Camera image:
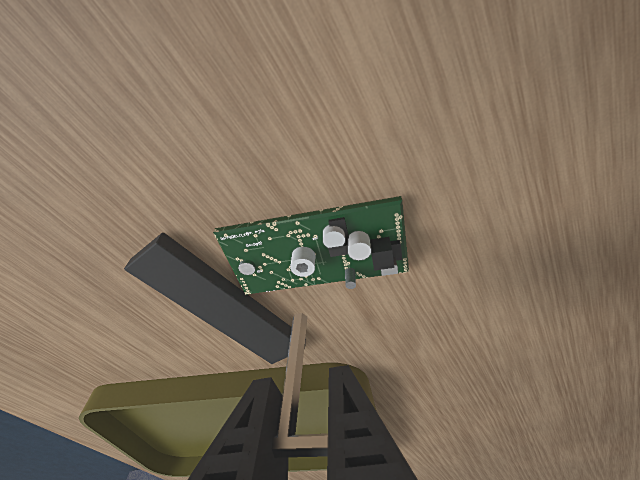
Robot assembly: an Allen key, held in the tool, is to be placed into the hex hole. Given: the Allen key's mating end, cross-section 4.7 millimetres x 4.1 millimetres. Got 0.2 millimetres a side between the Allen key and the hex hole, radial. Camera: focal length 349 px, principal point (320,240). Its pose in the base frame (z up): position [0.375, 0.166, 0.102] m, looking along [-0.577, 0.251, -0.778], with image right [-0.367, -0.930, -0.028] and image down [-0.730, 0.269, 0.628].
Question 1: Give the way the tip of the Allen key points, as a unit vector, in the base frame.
[0.04, -0.05, -1.00]
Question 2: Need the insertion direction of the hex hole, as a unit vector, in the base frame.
[0.00, 0.00, -1.00]
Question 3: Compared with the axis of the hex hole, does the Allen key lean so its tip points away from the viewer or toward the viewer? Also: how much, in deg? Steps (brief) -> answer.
If it were straight, the Allen key would be seen about 52° from end-on
It's seen about 55° from end-on
Its back end leans 55 - 52 = 3° away from the viewer, so its tip points toward the viewer
Answer: toward, 3°
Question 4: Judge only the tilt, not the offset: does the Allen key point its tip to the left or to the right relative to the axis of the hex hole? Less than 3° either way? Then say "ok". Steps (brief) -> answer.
Tip at (300,316)
30 mm back along its center line: (288,418)
If it were straight, that would be at (291,416)
The difference has a component of 3.1 px to the left
At about 4.13 px/mm, that's 3.1 / 4.13 = 0.8 mm
Its back end leans asin(0.8 / 30) = 2° that way, so its tip points to the right
Answer: ok
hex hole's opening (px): (302,267)
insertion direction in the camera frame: [0.03, -0.63, 0.78]
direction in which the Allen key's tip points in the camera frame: [0.06, -0.67, 0.74]
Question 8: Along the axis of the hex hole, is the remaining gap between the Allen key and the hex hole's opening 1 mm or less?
no
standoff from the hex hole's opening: 21.9 mm
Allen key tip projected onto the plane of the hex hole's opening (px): (304,267)
